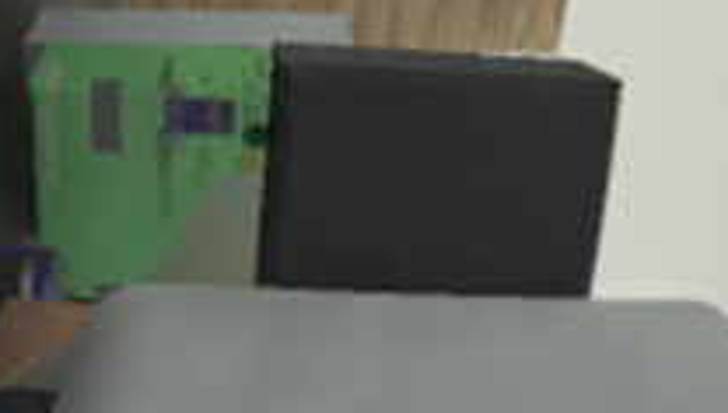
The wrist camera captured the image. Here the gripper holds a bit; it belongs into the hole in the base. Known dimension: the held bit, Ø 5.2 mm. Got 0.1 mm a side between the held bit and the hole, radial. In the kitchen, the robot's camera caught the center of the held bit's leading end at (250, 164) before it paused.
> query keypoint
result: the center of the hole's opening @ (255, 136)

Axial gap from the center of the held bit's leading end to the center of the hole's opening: 11.3 mm
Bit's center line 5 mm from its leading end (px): (251, 172)

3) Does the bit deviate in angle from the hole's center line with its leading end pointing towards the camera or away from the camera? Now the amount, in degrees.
Unclear from this view: somewhere between 2 deg away and 36 deg away. A closer look or another angle would help.

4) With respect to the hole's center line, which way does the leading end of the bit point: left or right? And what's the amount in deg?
Hard to tell from this view: probably between 17 deg left and 14 deg right. A closer look or another angle would help.
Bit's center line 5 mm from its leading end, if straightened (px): (251, 176)
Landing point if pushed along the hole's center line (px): (249, 139)
